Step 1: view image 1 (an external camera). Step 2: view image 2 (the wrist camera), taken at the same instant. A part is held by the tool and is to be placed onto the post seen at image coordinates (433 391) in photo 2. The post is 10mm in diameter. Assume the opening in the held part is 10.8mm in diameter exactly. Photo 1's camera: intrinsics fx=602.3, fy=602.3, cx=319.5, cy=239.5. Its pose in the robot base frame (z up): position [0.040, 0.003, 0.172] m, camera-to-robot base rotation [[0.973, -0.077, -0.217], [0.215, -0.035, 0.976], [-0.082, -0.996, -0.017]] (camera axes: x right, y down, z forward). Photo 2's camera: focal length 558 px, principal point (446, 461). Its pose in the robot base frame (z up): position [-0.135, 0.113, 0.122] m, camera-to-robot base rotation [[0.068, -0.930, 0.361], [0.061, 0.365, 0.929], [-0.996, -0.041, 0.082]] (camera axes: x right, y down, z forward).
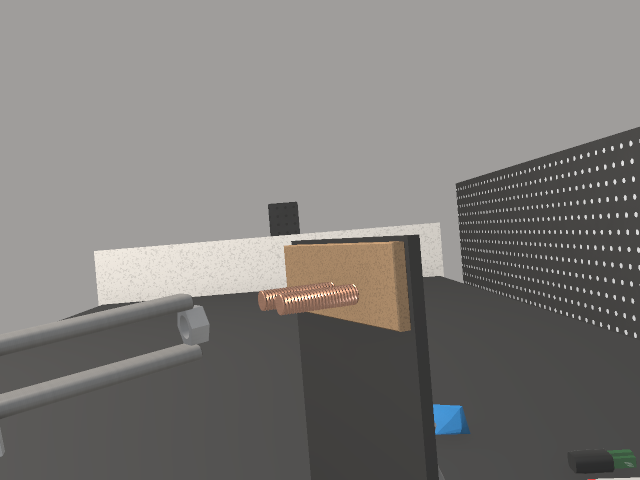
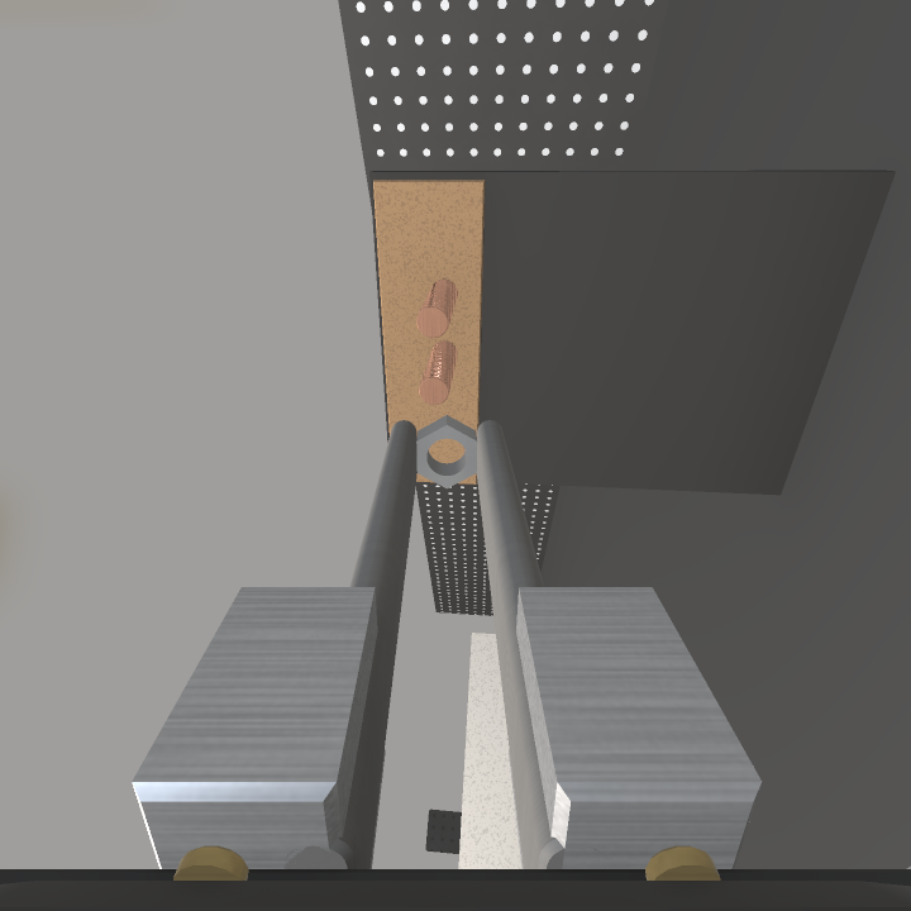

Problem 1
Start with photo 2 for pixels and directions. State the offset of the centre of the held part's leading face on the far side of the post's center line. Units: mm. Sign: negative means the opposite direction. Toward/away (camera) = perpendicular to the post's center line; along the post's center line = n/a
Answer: 3
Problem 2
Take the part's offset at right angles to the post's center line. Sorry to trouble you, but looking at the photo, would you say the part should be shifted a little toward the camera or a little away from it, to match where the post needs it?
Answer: toward
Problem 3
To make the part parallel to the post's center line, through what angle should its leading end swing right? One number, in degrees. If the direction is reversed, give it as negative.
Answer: 4
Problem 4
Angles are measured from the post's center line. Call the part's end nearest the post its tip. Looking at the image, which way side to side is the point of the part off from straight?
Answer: Left
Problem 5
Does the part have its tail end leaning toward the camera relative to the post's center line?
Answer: Yes
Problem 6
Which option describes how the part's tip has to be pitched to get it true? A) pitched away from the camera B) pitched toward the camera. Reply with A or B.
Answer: B
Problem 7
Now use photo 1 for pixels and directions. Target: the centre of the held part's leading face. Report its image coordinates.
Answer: (202, 322)
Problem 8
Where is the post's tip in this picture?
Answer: (261, 300)
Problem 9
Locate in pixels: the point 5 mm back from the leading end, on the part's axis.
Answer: (191, 325)
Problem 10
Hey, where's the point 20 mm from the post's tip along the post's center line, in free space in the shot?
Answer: (219, 306)
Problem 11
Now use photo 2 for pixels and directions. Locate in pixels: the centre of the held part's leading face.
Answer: (446, 445)
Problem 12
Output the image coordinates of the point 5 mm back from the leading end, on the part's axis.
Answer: (446, 452)
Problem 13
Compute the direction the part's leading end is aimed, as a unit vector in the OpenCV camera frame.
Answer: [0.00, -0.39, 0.92]
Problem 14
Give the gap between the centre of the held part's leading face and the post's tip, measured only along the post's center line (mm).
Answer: 28
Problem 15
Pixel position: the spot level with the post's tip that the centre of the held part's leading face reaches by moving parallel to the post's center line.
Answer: (454, 404)
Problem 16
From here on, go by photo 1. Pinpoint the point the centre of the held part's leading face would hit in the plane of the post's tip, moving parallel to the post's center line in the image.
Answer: (259, 314)
